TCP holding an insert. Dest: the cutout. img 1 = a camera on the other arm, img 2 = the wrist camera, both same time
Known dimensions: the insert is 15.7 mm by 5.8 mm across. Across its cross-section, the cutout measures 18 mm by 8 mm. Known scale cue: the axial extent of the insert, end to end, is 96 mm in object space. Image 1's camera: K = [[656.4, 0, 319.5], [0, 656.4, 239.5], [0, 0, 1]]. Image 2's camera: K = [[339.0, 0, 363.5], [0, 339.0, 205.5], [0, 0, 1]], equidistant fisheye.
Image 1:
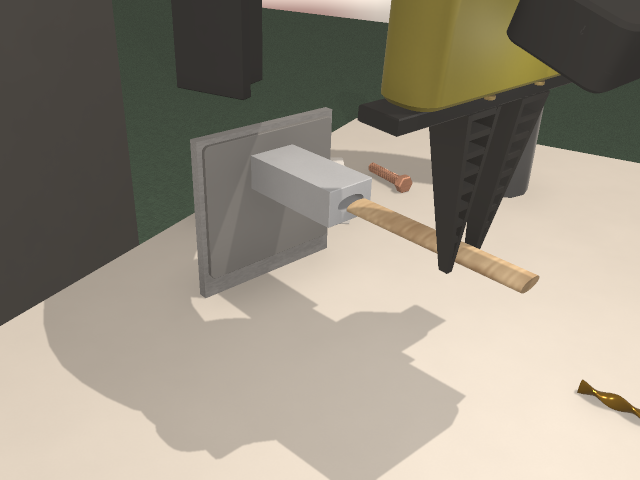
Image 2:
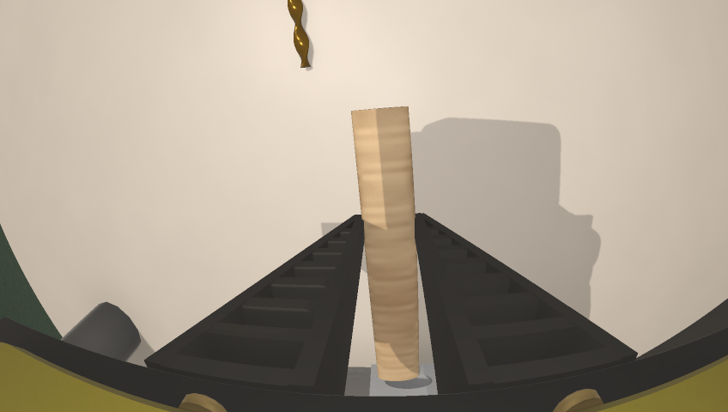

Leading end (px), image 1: (357, 205)
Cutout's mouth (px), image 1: (351, 202)
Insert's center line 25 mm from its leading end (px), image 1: (396, 223)
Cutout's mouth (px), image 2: (408, 381)
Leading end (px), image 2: (398, 375)
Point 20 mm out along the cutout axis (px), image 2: (411, 343)
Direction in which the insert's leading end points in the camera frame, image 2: [0.09, 0.95, 0.29]
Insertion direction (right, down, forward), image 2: [0.04, 0.94, 0.33]
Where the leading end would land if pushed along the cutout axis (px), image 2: (398, 376)
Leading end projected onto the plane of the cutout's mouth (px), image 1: (356, 204)
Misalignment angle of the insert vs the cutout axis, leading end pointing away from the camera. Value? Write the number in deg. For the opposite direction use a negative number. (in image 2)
-2
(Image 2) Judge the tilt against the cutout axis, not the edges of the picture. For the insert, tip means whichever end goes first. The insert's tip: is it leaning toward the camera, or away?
toward
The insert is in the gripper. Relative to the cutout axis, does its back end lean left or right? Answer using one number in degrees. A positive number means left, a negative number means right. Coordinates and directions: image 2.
3
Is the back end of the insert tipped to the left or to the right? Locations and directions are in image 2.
left
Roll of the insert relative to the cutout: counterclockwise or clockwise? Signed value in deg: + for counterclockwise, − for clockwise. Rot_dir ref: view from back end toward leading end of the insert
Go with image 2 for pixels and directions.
0
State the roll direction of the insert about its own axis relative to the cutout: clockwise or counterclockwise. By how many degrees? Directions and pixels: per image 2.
0°
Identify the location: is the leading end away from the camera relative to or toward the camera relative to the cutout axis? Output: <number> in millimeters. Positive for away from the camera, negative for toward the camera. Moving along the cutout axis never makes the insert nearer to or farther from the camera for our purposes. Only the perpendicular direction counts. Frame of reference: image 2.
2
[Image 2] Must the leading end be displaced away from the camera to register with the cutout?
No
